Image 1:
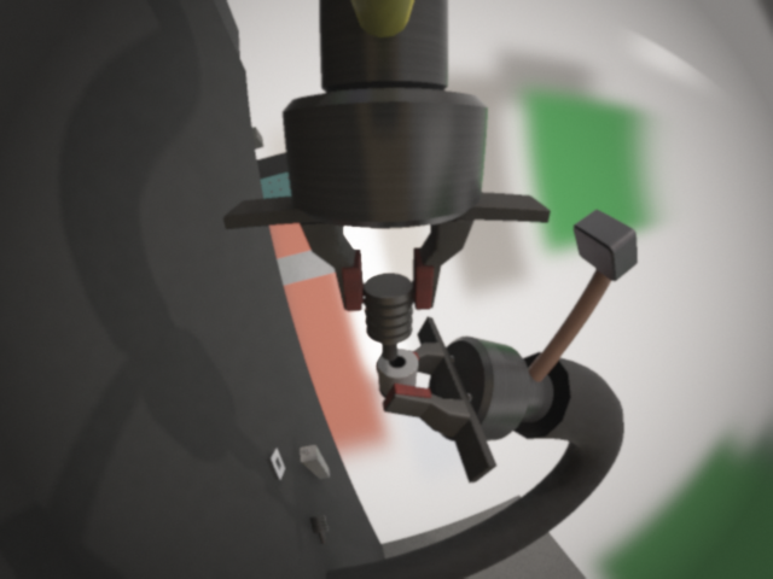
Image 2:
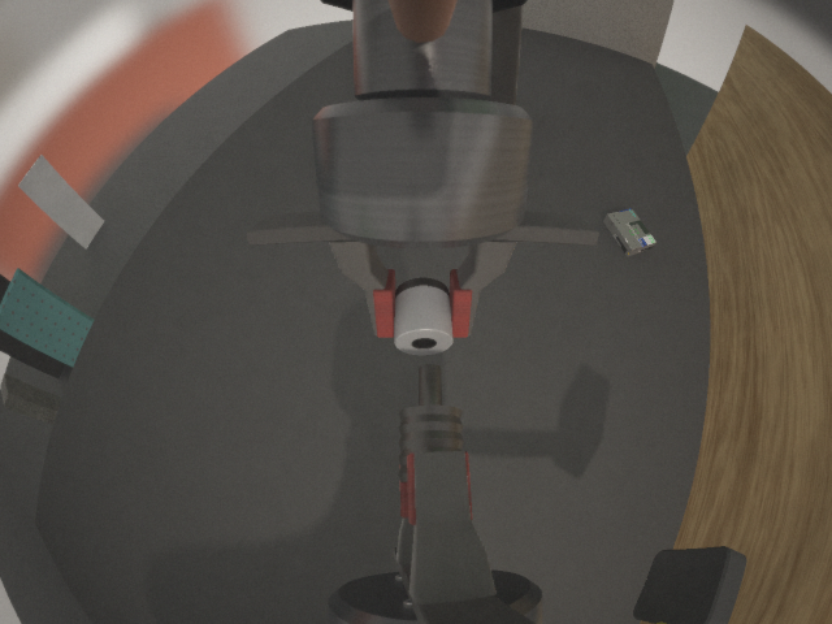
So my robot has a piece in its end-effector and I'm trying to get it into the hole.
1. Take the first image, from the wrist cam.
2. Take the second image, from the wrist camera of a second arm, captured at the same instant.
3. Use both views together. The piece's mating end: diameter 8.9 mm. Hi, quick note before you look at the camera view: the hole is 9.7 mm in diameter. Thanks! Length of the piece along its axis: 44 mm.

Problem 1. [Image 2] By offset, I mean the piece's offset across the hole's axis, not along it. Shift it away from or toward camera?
Toward
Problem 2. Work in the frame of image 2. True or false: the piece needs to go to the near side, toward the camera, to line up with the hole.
True
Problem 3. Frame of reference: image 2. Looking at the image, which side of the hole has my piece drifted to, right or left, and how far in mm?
Right, 2 mm
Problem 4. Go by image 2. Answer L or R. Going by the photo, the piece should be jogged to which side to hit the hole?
L
